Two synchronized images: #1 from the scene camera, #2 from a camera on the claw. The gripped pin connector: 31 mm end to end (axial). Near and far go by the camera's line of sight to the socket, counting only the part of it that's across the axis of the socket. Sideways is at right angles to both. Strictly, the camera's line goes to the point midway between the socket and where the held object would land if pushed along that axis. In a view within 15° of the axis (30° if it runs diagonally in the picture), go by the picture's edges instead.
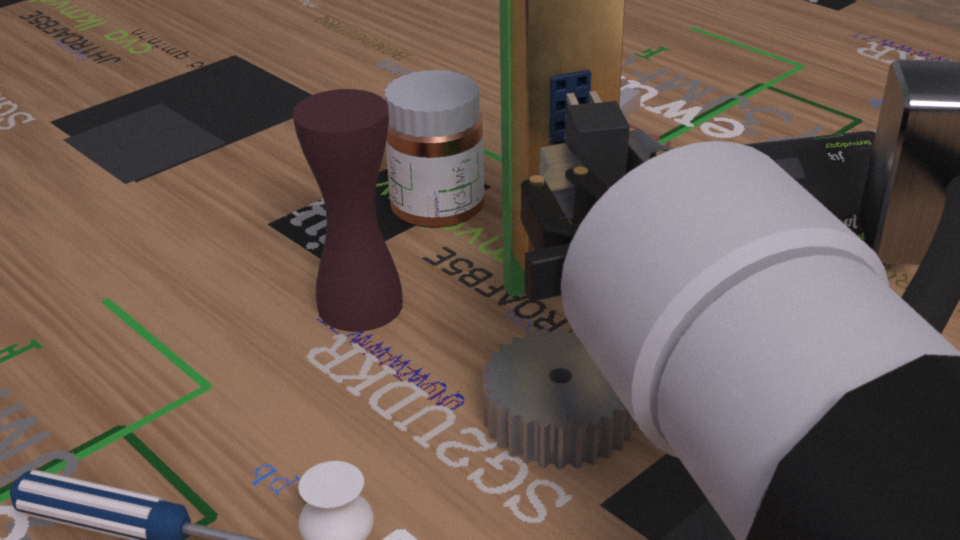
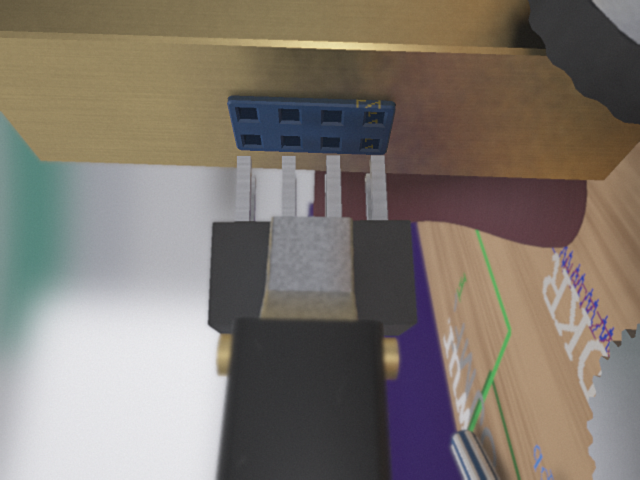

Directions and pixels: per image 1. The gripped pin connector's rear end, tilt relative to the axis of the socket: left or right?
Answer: left
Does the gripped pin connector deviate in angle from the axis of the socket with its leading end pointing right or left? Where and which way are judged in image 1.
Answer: right
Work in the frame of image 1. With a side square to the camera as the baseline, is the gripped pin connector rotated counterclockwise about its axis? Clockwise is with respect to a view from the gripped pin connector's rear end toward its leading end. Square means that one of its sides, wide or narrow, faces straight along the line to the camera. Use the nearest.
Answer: no
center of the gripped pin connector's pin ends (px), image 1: (579, 125)
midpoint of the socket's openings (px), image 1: (571, 114)
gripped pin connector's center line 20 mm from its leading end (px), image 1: (593, 155)
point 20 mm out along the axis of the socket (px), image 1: (594, 139)
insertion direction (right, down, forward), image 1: [-0.34, -0.53, 0.78]
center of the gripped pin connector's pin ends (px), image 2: (310, 167)
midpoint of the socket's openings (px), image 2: (311, 130)
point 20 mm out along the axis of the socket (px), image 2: (306, 220)
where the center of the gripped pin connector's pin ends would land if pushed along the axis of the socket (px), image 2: (312, 132)
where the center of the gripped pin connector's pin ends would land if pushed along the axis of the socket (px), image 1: (570, 115)
